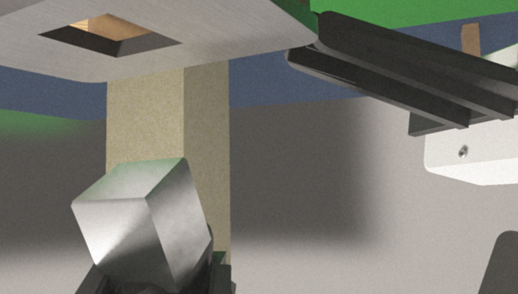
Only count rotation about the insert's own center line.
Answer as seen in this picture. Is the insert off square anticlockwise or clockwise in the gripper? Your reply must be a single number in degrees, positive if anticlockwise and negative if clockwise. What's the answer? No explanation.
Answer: -18.6

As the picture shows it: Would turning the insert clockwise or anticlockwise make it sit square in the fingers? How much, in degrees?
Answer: 18.6° anticlockwise

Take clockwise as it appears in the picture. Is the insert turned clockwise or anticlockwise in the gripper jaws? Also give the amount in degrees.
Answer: 18.6° clockwise

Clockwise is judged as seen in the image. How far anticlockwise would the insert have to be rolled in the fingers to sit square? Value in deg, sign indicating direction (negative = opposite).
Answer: 18.6
